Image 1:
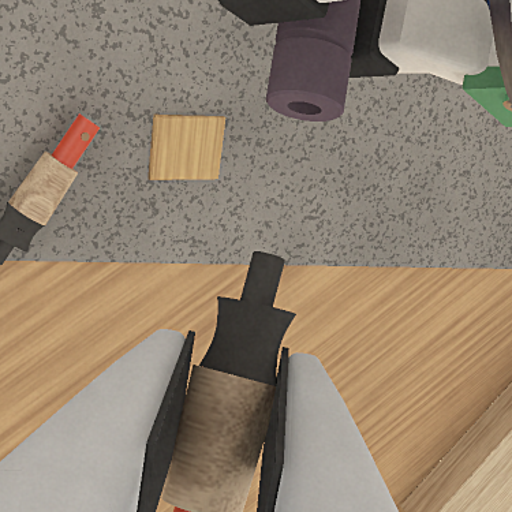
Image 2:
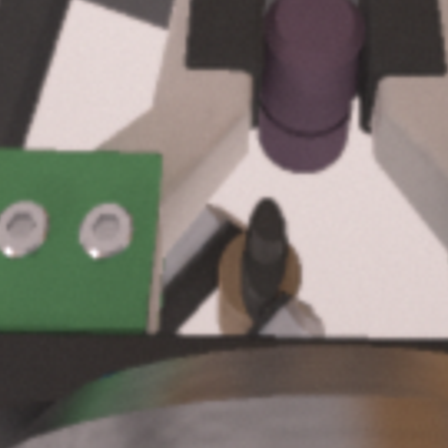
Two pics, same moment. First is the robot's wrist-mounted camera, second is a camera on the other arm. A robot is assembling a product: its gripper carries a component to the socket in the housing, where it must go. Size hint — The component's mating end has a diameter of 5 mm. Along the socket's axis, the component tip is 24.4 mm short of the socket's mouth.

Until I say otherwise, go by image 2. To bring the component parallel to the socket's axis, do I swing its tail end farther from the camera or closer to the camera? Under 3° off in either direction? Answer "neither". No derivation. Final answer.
closer
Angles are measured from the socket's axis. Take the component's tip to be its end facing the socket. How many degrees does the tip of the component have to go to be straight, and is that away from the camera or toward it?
6°, away from the camera
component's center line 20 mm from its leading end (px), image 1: [234, 384]
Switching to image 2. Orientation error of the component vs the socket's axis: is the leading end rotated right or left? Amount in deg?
3° right
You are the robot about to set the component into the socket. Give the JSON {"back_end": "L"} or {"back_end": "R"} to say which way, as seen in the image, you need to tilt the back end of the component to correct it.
{"back_end": "R"}
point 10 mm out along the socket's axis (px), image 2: [297, 172]
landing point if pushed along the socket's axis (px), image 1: [293, 100]
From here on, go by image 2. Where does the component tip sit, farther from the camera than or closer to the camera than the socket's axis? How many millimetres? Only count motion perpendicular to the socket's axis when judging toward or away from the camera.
0.6 mm closer
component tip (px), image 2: [270, 226]
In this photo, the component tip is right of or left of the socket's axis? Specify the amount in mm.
3.1 mm left
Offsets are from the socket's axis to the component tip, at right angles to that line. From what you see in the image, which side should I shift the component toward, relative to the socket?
The right
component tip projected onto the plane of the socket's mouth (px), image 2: [279, 133]
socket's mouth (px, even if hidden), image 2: [302, 131]
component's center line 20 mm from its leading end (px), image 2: [260, 275]
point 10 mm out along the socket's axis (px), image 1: [294, 169]
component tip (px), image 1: [269, 255]
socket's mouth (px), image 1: [304, 108]
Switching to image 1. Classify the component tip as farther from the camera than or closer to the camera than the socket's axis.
closer
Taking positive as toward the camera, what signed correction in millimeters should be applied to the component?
-2.6 mm
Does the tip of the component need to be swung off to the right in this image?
No.
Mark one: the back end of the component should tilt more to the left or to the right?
right
